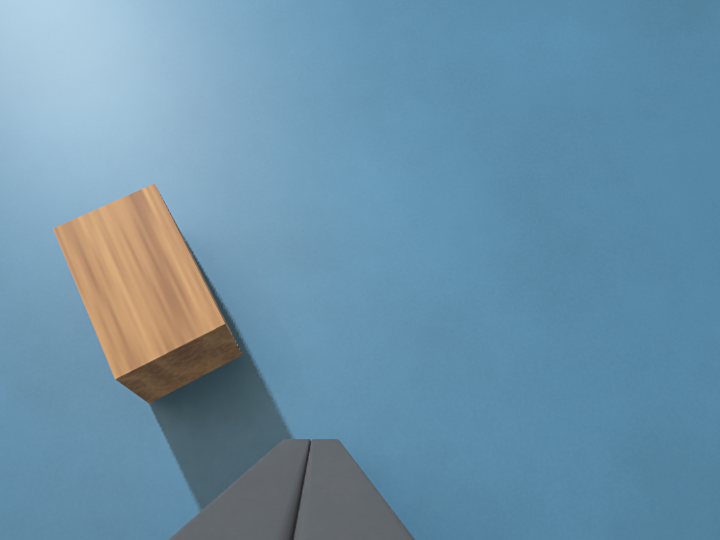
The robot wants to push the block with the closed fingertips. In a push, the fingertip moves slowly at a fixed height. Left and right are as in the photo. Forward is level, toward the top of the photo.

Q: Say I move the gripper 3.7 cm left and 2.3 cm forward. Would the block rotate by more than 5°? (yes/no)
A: yes

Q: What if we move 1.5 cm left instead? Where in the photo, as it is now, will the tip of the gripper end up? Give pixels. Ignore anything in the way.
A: (247, 446)
